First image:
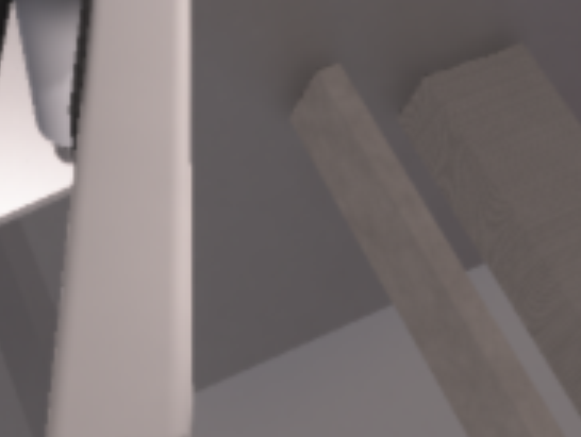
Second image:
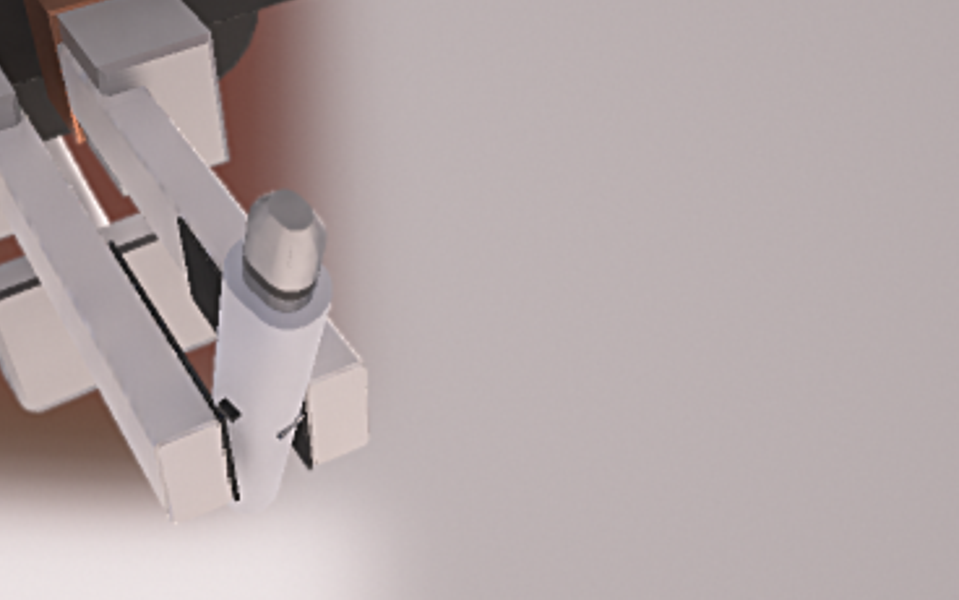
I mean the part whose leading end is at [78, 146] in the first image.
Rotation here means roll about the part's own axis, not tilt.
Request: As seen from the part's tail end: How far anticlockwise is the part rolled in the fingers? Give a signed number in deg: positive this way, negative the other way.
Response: -20
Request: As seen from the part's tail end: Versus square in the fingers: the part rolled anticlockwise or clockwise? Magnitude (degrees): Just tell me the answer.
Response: clockwise, 20°
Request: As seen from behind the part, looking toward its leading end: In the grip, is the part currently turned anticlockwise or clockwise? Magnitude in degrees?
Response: clockwise, 20°
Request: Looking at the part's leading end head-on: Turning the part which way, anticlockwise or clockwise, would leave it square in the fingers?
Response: clockwise
